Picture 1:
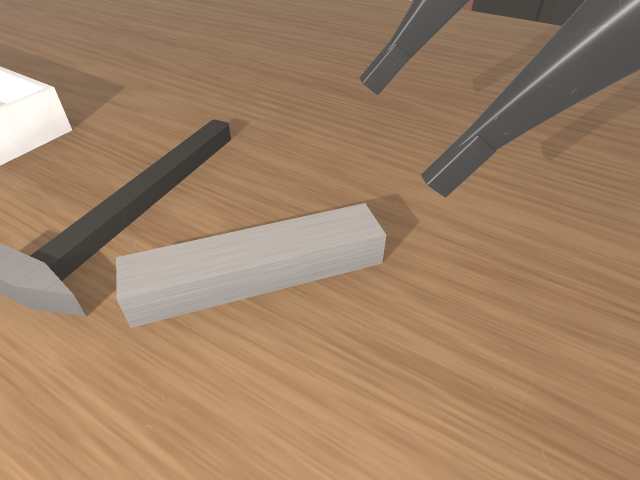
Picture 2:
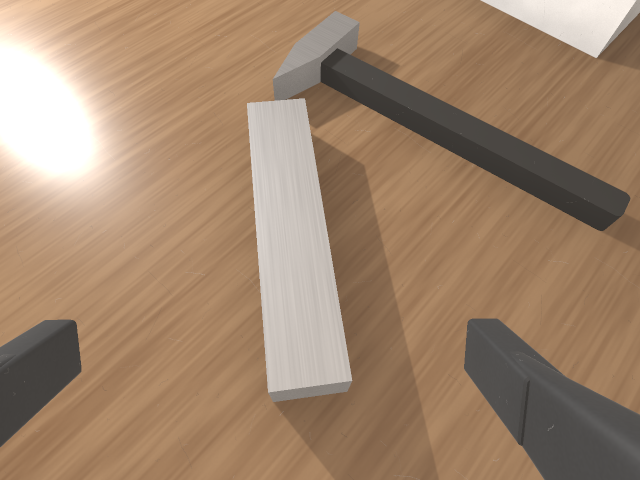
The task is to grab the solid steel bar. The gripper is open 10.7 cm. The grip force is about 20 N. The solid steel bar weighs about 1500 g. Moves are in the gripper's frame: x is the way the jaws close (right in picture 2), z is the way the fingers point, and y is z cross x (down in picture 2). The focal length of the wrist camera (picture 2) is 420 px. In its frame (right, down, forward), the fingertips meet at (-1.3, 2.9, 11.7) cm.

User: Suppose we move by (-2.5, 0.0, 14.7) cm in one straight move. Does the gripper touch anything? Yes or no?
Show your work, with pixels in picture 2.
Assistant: Path of the gripper's tip: (274, 345) to (254, 242)
Height above the table: 10.7 cm to -0.6 cm
After 13.6 cm, a finger hits the table at (150, 258).
Answer: Yes

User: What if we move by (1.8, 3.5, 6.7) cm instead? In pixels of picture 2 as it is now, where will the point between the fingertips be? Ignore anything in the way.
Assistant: (328, 354)

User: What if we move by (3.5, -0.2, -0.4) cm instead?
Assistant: (404, 343)

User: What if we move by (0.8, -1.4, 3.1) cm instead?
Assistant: (305, 268)

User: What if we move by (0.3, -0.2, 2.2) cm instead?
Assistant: (290, 312)
